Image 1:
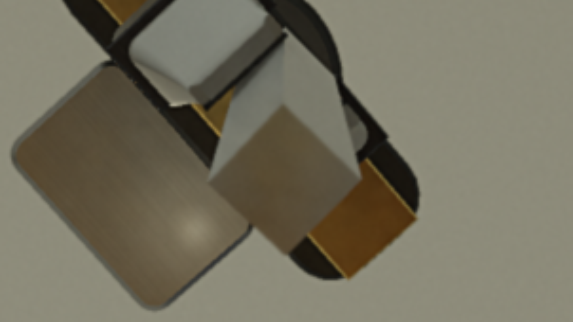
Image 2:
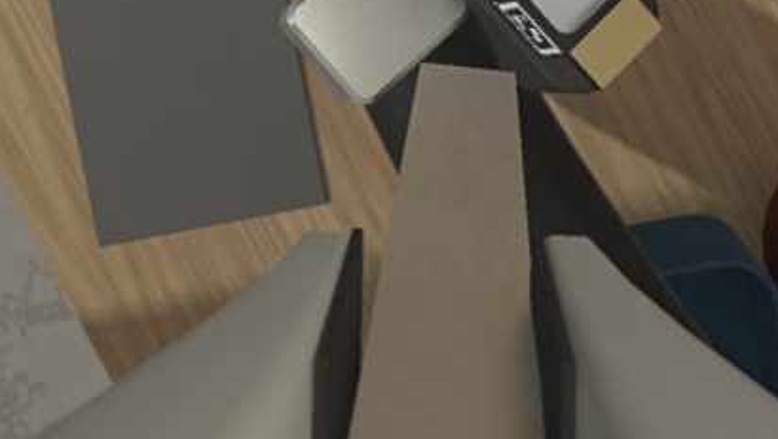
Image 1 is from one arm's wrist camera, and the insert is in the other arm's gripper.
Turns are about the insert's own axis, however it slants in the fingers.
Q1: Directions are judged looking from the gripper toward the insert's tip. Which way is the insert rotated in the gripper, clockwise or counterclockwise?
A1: clockwise
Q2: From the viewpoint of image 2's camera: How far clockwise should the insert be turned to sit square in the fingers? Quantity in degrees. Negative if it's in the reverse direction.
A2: -5
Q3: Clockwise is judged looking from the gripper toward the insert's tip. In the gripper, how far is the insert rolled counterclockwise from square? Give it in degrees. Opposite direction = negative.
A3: -5
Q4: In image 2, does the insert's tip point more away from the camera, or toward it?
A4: away
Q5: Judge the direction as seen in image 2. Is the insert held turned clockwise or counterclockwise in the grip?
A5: clockwise
